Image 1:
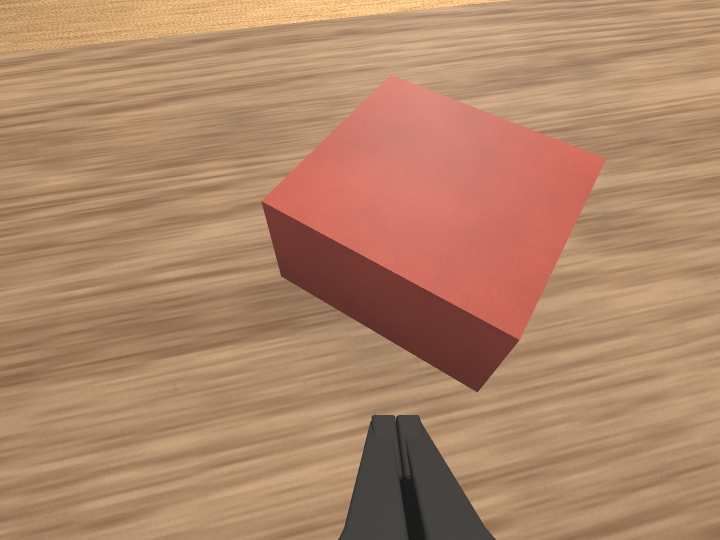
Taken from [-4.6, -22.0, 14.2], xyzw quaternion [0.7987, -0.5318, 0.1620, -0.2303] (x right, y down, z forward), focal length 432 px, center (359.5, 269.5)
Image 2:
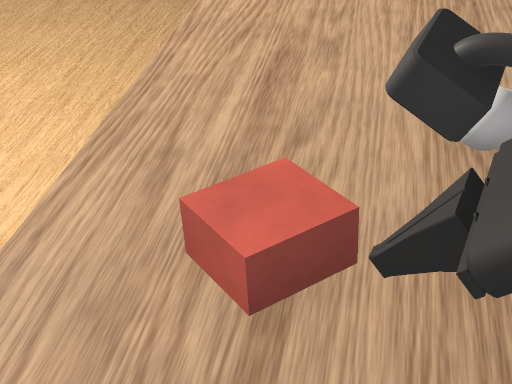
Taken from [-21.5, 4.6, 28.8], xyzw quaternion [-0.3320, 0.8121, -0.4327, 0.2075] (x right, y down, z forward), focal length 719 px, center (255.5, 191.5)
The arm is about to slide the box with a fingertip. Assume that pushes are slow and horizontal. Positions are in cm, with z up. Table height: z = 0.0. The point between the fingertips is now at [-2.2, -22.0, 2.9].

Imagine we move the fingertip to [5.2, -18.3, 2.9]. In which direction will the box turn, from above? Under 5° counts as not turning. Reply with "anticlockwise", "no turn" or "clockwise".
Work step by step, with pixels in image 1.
The push goes from [394, 441] to [365, 193].
In image 1, it goes mostly up.
The center of mass is at [431, 222]. Projected to the push's height, it's at [434, 207].
The push's line passes left of the center of mass.
Pushing up, left of the center of mass, turns it clockwise.
Answer: clockwise

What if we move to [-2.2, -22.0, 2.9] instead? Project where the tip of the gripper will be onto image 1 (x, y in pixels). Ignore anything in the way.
[394, 441]

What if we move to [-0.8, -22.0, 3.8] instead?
[416, 380]

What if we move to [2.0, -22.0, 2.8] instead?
[441, 306]

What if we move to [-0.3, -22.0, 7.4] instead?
[449, 289]

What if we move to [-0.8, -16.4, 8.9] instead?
[144, 160]
